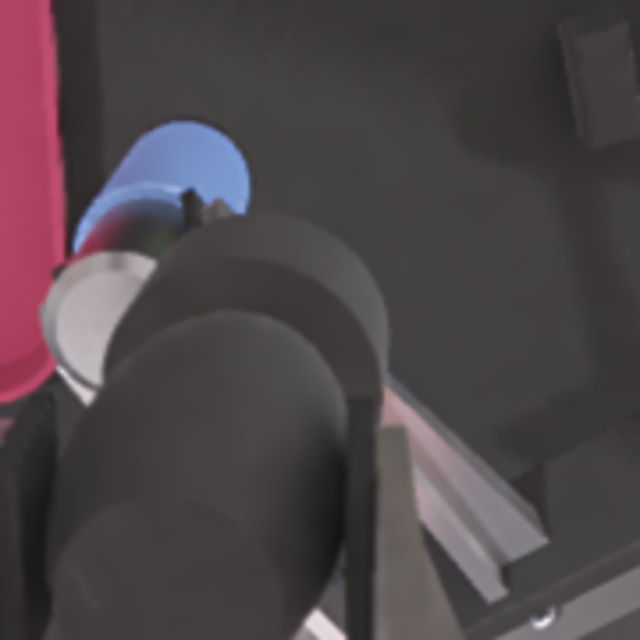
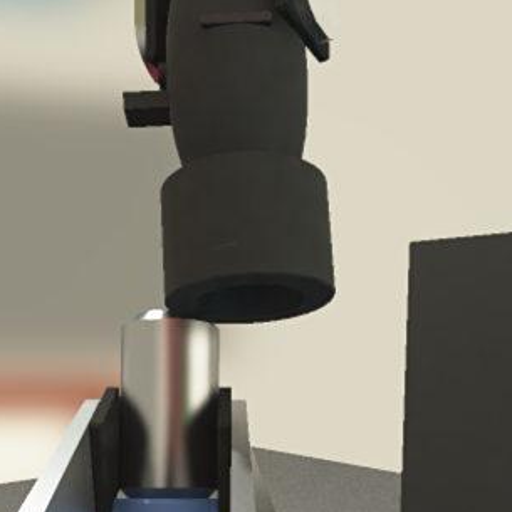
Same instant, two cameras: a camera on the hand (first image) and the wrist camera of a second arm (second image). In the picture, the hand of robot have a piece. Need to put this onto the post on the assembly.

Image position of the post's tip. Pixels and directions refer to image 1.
(117, 330)

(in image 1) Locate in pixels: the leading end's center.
(262, 336)

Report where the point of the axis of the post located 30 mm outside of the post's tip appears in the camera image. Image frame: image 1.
(71, 428)

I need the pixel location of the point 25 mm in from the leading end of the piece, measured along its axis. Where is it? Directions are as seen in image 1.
(233, 417)

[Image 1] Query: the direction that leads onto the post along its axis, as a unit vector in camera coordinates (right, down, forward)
[0.01, -0.35, 0.94]

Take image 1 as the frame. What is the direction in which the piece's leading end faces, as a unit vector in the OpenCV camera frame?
[0.07, -0.36, 0.93]

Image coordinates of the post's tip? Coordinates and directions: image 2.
(170, 320)

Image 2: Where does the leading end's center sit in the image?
(249, 302)

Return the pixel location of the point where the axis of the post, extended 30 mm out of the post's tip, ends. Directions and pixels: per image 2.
(172, 157)

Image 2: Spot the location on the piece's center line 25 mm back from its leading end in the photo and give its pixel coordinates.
(241, 159)

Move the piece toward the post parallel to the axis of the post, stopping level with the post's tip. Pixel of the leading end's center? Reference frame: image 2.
(249, 307)

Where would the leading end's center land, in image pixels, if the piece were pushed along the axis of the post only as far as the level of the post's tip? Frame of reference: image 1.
(262, 333)

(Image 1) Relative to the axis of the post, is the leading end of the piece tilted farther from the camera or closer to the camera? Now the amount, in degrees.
1° closer

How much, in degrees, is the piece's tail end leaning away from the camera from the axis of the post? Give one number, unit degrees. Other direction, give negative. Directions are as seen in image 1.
1

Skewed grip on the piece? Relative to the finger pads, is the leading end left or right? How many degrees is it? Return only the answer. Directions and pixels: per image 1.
3° right

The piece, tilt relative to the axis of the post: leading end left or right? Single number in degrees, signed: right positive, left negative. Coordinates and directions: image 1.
3

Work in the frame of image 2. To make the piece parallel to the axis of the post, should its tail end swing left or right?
Right
